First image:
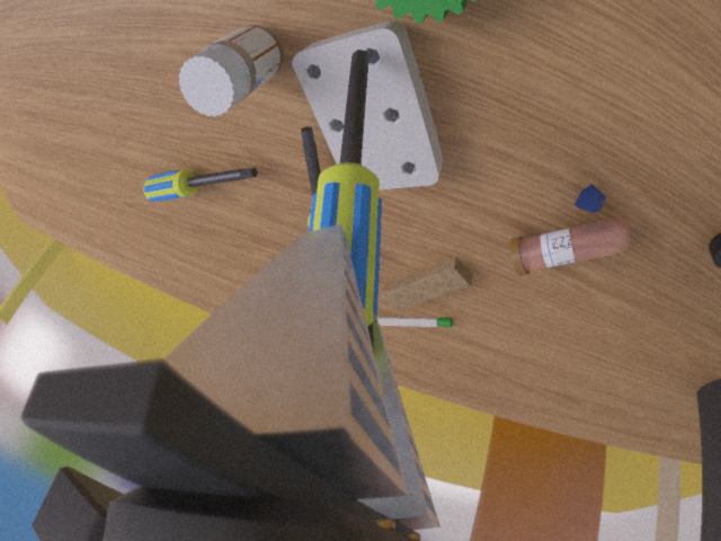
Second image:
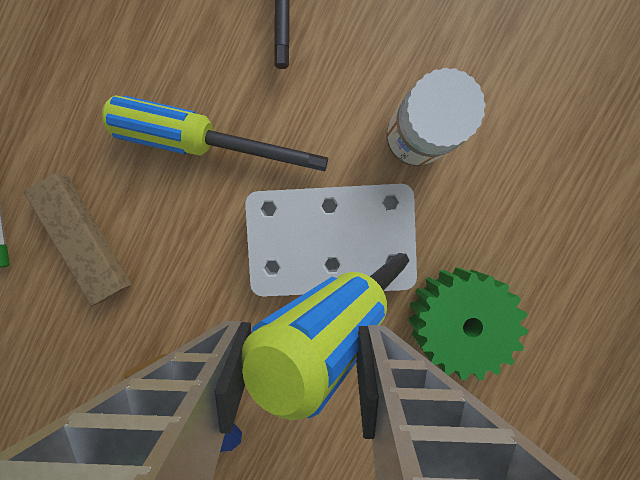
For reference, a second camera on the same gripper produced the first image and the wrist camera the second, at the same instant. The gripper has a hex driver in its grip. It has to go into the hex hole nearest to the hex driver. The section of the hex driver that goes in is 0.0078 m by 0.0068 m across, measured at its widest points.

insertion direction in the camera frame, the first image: [0.29, -0.75, 0.59]

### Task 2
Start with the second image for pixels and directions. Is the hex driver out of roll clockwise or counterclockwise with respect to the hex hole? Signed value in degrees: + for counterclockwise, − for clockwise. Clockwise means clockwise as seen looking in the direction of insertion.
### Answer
-4.3
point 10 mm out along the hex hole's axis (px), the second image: (397, 264)
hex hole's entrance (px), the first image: (371, 56)
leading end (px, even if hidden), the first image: (360, 54)

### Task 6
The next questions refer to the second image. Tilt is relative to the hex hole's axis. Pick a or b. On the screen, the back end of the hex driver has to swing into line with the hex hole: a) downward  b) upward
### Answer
b

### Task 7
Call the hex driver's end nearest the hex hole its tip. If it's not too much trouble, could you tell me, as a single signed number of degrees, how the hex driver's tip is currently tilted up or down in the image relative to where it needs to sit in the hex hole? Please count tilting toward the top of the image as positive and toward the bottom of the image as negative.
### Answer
+6.2°
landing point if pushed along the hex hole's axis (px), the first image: (364, 51)
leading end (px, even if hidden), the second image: (402, 259)
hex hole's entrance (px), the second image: (393, 262)
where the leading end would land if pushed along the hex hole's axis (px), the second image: (399, 258)
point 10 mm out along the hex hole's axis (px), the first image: (364, 63)
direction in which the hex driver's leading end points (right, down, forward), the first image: [0.05, -0.95, 0.29]

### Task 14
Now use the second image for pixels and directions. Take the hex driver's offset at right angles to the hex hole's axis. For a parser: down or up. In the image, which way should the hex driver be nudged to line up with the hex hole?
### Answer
down

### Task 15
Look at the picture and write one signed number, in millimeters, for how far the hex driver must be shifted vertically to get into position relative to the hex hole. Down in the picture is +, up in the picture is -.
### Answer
+2.3 mm

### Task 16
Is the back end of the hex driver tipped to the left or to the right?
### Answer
left

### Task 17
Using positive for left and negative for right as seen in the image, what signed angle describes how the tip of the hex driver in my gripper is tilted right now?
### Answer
-24.2°
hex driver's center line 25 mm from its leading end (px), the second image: (389, 271)
